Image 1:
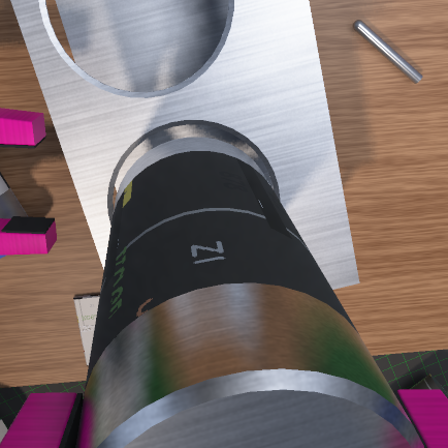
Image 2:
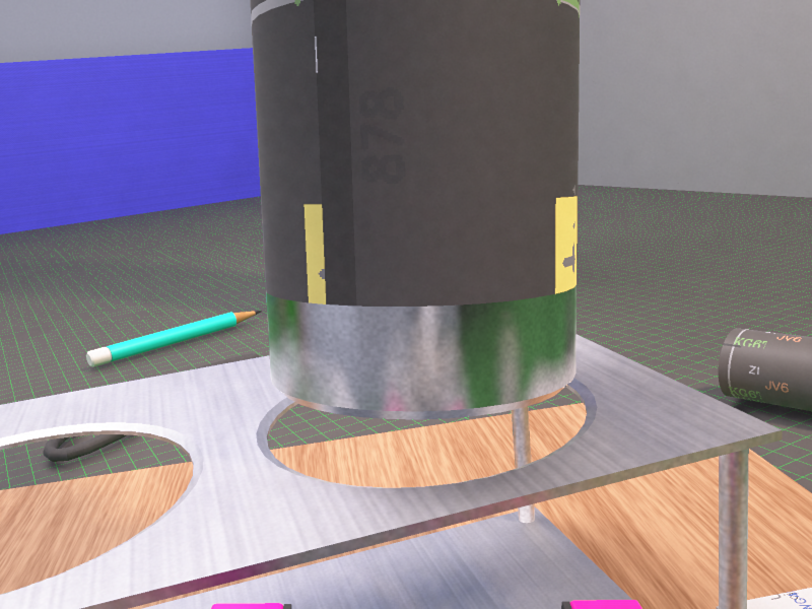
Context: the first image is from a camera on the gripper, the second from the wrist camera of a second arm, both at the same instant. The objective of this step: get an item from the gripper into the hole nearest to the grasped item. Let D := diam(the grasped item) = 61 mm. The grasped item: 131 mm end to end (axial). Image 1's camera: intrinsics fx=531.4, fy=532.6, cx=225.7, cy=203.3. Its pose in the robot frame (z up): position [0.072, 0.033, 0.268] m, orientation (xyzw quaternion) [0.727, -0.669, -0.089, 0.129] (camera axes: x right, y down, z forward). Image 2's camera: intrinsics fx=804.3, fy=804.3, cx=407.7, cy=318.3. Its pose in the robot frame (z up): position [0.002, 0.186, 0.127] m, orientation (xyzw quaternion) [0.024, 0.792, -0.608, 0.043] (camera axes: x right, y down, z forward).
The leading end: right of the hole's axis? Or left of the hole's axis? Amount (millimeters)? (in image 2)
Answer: Right, 0.2 mm
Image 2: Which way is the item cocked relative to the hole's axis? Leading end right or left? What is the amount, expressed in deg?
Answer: Left, 4 deg
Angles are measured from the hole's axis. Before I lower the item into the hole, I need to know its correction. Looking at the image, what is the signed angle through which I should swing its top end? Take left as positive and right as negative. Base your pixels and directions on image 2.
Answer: 4°
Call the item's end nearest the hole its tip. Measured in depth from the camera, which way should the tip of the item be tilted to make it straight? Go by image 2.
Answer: Away from the camera
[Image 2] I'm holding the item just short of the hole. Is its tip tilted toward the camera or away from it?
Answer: Toward the camera.
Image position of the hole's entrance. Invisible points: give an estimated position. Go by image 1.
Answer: (194, 206)
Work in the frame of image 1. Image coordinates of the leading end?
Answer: (194, 211)
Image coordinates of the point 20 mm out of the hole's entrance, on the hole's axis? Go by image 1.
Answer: (193, 223)
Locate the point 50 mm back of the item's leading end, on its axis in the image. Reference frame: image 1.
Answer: (207, 277)
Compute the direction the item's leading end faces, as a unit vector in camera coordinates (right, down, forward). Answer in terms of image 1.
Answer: [-0.13, -0.38, 0.92]
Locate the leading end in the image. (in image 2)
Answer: (422, 379)
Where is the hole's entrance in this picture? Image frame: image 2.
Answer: (424, 409)
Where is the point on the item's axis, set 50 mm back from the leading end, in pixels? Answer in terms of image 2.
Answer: (417, 127)
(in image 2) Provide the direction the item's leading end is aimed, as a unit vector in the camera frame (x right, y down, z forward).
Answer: [0.02, 0.99, 0.17]
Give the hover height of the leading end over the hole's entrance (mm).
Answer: 6.6 mm
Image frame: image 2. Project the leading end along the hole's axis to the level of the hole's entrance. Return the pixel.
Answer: (425, 409)
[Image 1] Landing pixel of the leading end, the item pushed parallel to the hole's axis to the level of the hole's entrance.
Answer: (194, 206)
